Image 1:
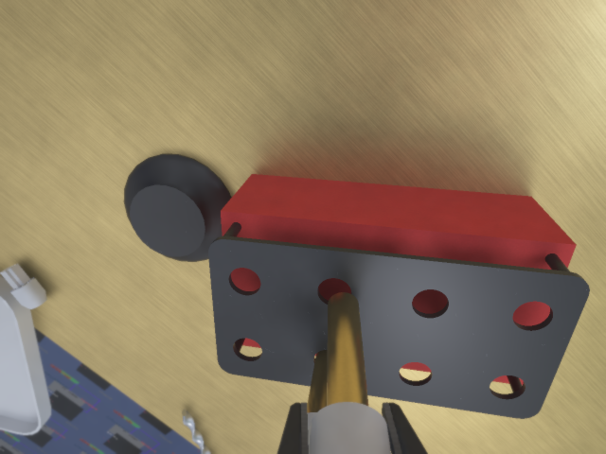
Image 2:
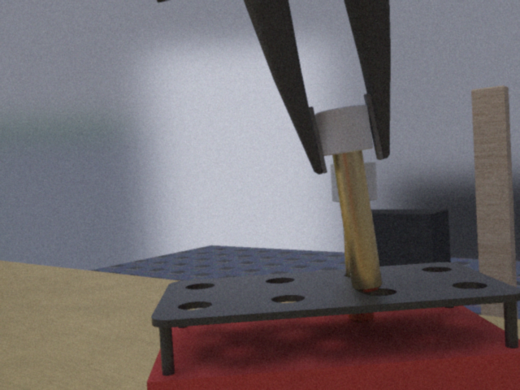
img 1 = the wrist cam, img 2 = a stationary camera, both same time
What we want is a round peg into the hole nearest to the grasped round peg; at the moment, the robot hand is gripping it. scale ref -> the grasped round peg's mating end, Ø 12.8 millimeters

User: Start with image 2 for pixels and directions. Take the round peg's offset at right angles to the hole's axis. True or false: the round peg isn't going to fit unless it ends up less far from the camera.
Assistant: True
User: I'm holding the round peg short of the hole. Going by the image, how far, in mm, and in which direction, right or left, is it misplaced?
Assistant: 4.8 mm, left
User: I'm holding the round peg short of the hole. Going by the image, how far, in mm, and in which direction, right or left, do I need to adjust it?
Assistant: 4.8 mm, right
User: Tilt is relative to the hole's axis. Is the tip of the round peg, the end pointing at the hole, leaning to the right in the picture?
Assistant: Yes
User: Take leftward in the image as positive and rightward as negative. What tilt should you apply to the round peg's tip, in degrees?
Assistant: 5.4°
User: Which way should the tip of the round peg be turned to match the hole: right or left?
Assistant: Left
